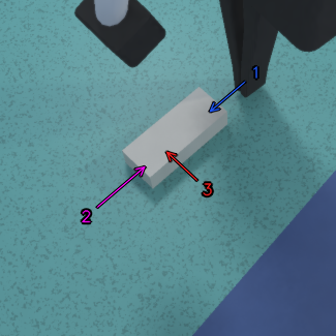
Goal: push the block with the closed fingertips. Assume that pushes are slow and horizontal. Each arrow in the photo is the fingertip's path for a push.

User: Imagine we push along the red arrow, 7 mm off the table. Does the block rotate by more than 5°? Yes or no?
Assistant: Yes
